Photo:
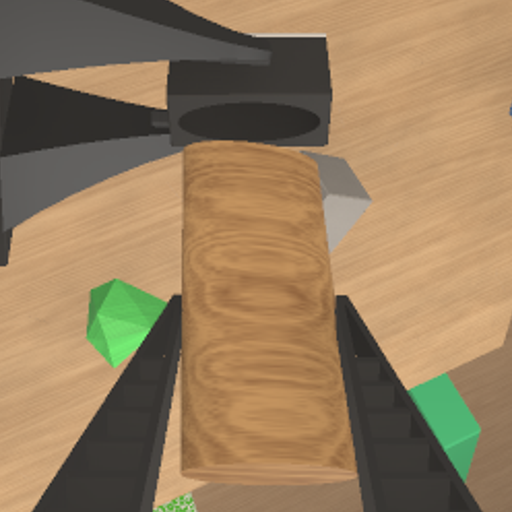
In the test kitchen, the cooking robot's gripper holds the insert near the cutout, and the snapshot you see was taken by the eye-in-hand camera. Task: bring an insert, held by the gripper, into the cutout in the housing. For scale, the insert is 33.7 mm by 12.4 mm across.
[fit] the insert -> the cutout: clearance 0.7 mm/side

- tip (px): (251, 158)
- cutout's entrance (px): (249, 122)
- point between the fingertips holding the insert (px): (260, 308)
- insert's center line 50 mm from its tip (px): (264, 361)
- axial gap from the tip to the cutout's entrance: 10 mm
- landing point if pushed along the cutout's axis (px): (251, 129)
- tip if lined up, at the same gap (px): (249, 151)
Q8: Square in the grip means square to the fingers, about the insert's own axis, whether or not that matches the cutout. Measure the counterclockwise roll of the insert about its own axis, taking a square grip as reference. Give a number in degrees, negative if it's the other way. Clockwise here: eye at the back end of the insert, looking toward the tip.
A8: -16.6
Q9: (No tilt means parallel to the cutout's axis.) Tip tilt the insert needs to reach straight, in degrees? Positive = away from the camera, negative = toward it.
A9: +4.3°
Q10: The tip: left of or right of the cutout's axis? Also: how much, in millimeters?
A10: 0 mm
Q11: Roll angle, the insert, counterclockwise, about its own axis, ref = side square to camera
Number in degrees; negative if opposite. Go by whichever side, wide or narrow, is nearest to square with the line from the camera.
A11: -18.6
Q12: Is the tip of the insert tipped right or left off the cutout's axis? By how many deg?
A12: left, 2.6°
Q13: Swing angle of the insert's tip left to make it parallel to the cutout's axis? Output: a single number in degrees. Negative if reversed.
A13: -2.6
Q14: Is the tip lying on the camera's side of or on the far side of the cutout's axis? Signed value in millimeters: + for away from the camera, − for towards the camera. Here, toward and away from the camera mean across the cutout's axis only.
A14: 3
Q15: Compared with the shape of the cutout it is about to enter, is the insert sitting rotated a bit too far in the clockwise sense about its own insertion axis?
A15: Yes
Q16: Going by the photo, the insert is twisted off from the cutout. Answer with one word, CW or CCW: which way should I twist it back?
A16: CCW
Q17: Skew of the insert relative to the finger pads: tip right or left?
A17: left
